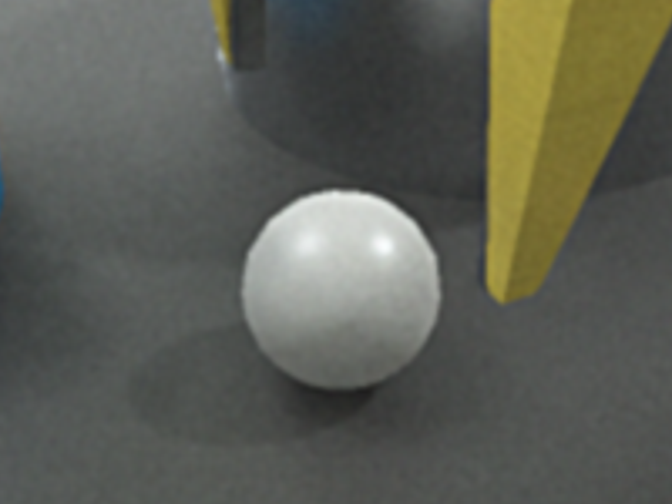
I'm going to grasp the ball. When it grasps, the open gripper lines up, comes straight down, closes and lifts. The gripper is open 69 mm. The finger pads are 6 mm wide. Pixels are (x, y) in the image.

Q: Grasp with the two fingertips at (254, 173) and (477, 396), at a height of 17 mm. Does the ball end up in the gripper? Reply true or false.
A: true
